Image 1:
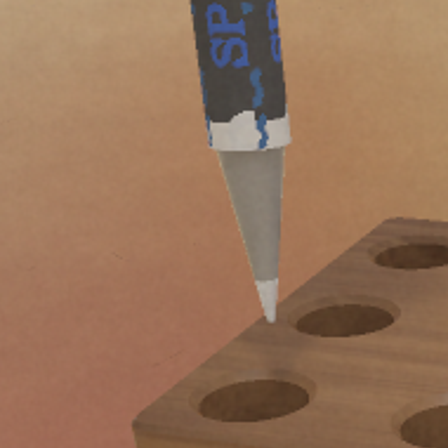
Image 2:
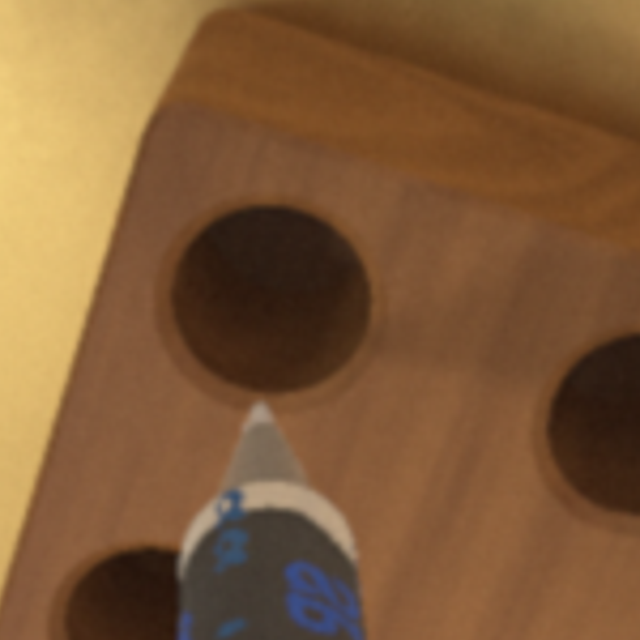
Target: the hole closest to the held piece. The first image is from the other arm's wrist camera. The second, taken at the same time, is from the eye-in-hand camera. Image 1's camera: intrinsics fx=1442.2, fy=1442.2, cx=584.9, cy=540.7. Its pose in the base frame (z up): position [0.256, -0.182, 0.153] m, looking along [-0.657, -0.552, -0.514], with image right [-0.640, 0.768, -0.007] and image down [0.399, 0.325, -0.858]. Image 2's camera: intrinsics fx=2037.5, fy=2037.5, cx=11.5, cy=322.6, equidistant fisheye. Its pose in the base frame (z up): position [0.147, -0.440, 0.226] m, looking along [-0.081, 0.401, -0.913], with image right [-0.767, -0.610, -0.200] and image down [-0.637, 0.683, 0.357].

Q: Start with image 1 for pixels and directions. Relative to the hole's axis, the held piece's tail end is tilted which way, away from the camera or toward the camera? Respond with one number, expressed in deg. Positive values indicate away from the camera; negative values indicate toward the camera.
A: 6
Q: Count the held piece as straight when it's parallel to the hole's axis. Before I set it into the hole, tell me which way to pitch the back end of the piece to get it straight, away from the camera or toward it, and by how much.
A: Toward the camera by 6°
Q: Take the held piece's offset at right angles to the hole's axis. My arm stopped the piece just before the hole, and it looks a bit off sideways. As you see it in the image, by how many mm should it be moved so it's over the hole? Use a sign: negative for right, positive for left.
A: +4.8 mm
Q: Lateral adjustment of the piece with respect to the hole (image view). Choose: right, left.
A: Left
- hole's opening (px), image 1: [253, 394]
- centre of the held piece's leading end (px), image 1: [271, 320]
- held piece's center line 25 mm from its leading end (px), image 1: [254, 175]
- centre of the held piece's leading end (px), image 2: [260, 410]
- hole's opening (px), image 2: [270, 306]
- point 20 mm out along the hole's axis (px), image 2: [250, 387]
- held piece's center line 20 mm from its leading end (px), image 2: [265, 504]
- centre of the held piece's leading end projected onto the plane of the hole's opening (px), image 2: [273, 353]
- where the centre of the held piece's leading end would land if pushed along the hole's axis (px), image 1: [280, 393]
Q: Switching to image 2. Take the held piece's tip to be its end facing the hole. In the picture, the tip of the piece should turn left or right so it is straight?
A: right
